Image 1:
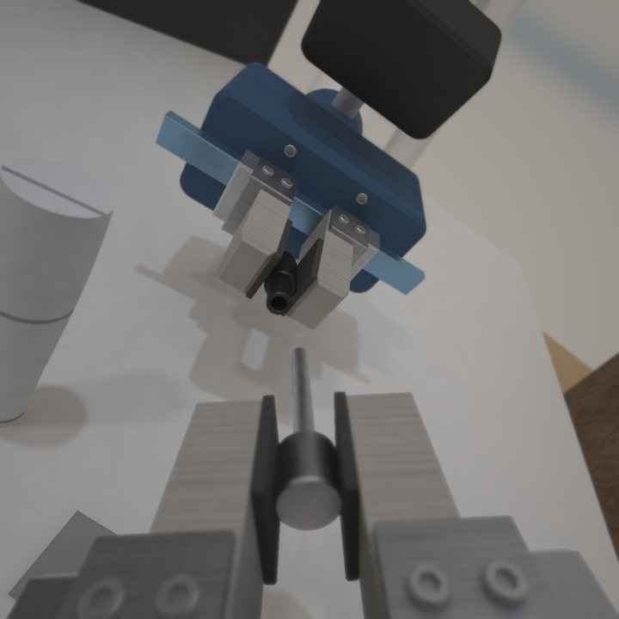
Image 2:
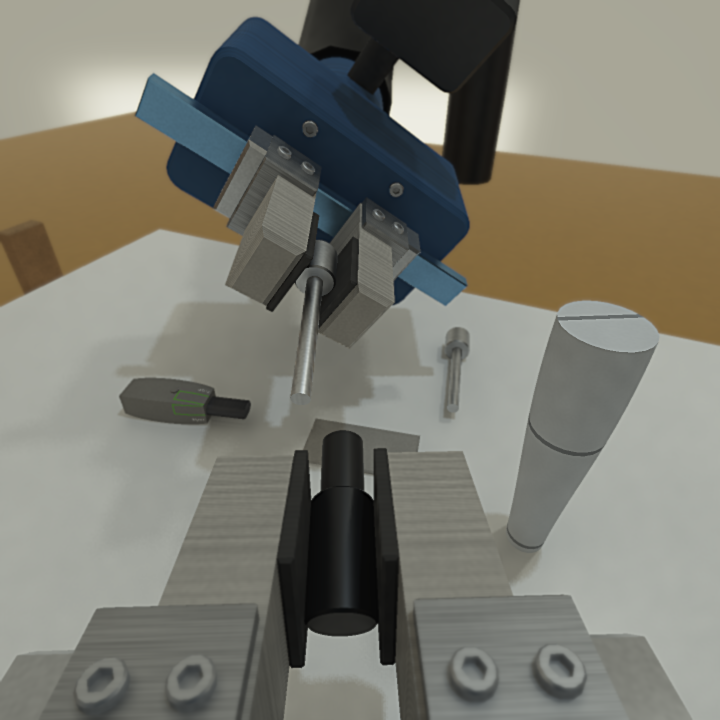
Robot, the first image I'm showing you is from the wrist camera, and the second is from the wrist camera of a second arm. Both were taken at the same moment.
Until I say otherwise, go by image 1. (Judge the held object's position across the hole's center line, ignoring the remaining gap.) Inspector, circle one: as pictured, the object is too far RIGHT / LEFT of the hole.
Right
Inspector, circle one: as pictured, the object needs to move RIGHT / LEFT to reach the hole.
Left
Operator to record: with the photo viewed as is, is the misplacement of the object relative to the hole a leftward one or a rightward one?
Rightward
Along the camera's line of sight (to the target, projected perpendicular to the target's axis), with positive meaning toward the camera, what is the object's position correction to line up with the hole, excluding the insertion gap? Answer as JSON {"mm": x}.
{"mm": 8}
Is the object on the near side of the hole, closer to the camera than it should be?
No
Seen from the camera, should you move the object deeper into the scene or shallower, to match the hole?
Shallower
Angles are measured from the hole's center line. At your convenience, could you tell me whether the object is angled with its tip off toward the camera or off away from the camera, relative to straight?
Away
